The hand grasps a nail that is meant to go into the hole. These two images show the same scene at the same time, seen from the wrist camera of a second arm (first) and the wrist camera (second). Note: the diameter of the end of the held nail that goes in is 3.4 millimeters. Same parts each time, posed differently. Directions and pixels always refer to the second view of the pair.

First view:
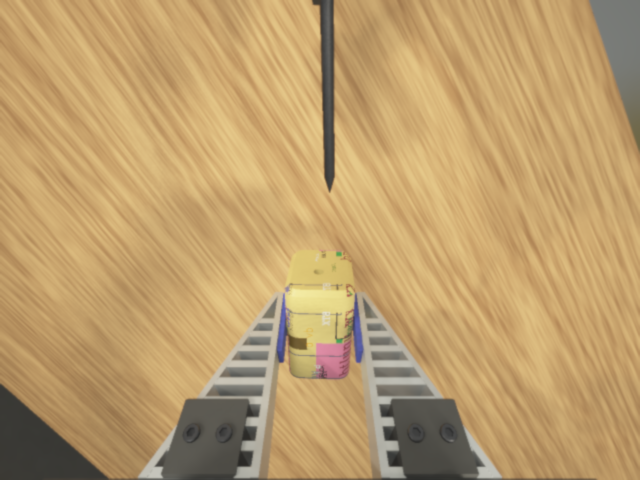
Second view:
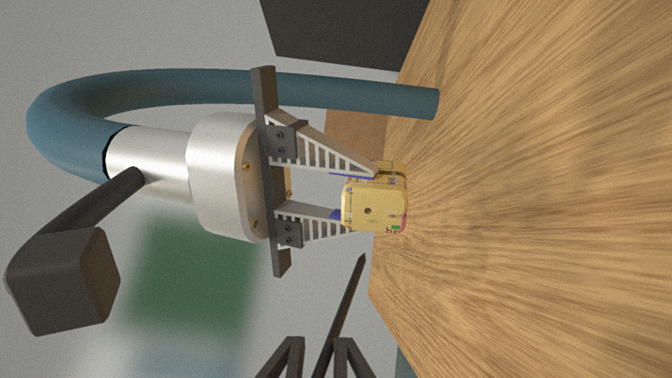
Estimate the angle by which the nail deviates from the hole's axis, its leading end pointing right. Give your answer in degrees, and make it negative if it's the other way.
8
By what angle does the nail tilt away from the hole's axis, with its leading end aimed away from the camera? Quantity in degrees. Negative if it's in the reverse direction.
2
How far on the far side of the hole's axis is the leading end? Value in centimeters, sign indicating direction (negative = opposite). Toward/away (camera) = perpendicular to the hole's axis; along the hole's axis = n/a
0.33
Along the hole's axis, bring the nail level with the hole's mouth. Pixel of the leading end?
(368, 217)

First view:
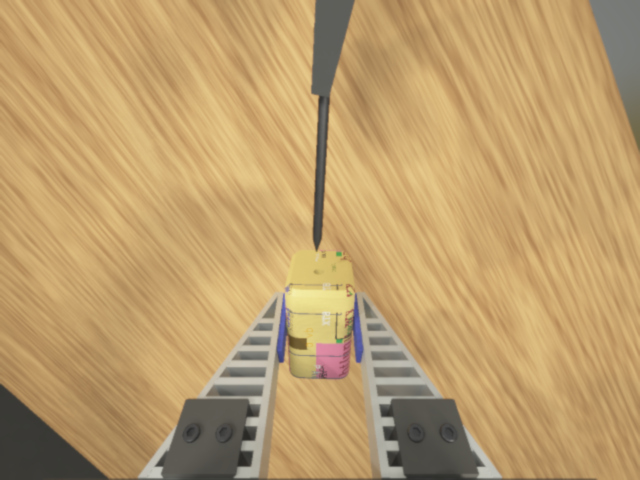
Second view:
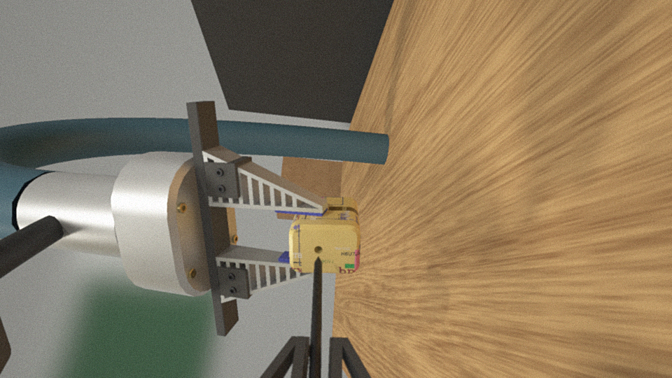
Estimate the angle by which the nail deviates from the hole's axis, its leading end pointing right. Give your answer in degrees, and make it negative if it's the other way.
-3
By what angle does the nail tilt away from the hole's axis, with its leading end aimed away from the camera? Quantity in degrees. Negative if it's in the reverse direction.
-2
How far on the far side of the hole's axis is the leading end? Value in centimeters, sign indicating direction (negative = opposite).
-0.09
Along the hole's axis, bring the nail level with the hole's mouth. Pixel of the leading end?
(319, 248)

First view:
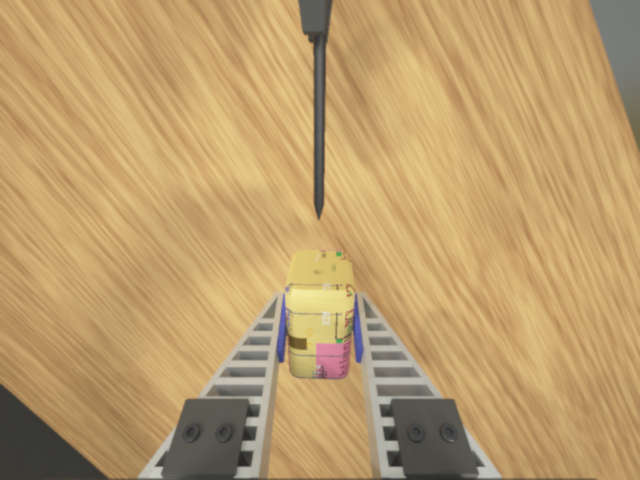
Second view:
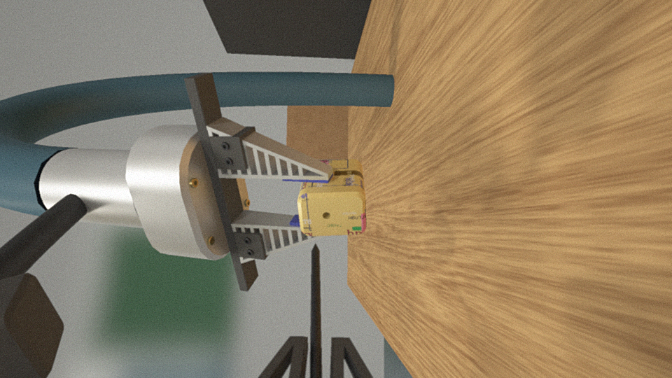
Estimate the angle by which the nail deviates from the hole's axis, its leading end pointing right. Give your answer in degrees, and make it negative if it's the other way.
-4
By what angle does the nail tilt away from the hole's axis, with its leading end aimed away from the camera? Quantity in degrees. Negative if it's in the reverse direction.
1
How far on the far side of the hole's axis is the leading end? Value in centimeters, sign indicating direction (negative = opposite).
0.06
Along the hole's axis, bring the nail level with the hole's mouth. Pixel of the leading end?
(318, 216)
